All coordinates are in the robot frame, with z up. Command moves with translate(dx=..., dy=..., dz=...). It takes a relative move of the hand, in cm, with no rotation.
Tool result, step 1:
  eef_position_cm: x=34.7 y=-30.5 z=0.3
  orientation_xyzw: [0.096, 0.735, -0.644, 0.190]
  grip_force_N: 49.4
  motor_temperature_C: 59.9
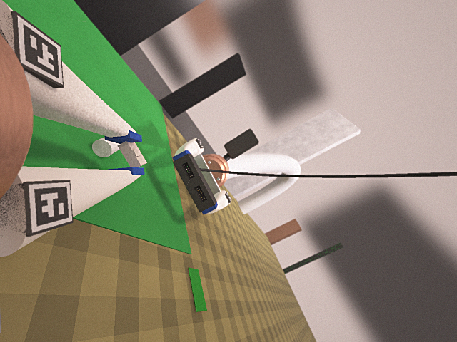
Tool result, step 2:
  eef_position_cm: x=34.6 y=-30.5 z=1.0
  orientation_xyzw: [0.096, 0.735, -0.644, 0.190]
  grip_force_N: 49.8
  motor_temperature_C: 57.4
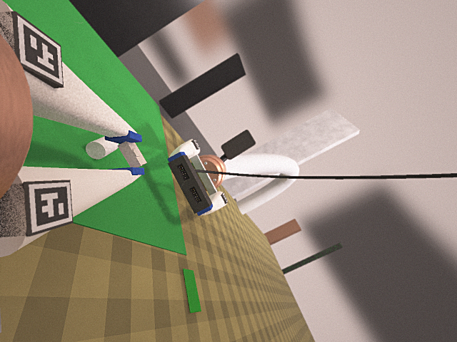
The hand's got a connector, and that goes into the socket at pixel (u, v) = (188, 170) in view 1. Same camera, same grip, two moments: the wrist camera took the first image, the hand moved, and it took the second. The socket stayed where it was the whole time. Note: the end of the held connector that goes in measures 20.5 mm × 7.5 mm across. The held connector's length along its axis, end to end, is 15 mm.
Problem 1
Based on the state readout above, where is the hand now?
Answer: x=34.6 y=-30.5 z=1.0
